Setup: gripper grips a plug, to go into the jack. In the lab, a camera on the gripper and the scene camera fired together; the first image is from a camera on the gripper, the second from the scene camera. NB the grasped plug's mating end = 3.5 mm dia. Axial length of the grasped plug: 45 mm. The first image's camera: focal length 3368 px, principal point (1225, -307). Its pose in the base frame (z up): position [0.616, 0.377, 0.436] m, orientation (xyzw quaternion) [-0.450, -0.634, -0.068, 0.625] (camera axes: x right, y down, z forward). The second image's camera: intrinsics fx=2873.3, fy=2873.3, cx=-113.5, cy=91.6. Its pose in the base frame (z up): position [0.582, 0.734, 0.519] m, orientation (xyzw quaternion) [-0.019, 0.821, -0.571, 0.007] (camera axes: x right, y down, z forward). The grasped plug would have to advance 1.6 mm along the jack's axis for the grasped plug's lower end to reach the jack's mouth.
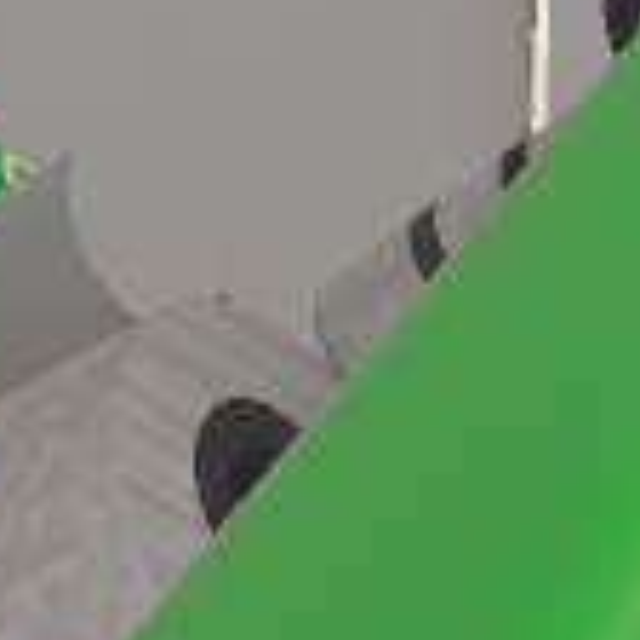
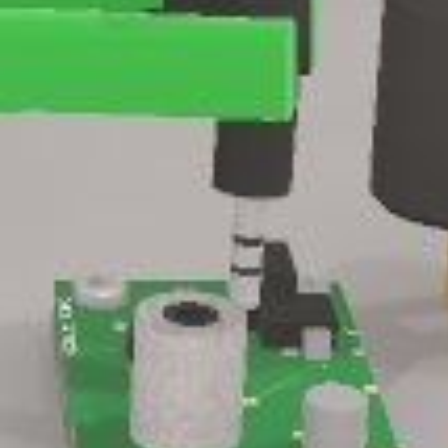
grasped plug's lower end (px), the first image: (346, 338)
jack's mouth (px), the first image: (275, 508)
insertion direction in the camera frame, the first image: [-0.85, 0.48, 0.21]
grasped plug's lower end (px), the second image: (243, 307)
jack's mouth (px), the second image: (191, 314)
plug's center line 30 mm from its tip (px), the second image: (261, 47)
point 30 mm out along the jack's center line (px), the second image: (204, 64)
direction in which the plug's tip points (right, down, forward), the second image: [-0.04, 0.97, 0.25]
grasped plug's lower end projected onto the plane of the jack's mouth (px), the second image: (242, 319)
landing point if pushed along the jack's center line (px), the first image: (303, 361)
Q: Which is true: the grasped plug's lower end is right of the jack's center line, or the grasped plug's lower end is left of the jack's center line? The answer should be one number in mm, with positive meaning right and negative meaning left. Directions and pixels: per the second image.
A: 5.7
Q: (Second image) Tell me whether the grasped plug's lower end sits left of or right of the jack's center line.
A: right
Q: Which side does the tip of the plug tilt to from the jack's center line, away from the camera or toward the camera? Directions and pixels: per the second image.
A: toward
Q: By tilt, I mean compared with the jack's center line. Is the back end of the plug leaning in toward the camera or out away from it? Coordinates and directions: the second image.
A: away
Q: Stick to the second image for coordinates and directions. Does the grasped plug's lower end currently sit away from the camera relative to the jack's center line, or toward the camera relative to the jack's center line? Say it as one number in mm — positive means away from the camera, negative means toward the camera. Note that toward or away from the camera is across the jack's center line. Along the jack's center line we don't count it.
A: -0.6
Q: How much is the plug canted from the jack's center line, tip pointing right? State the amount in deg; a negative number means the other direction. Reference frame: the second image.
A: -0.8
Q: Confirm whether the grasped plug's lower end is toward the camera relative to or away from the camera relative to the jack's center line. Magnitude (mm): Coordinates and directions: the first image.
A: away, 4.8 mm
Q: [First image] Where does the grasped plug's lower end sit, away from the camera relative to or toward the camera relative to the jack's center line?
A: away
